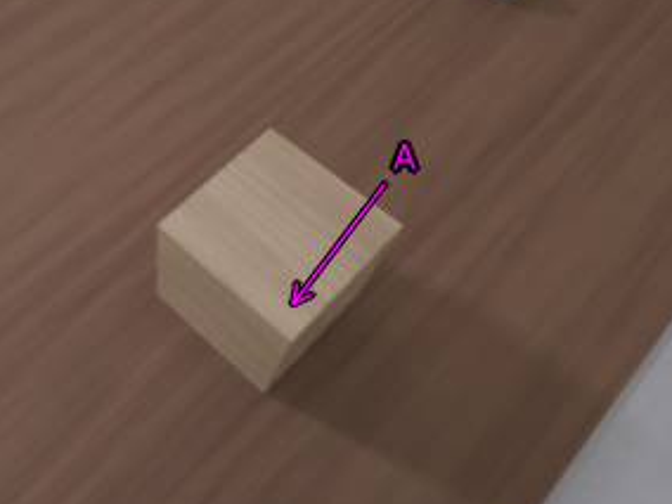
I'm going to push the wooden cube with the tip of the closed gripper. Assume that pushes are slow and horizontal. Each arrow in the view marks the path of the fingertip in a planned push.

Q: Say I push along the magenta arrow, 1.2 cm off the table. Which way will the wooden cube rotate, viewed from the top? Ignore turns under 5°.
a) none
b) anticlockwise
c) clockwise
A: c
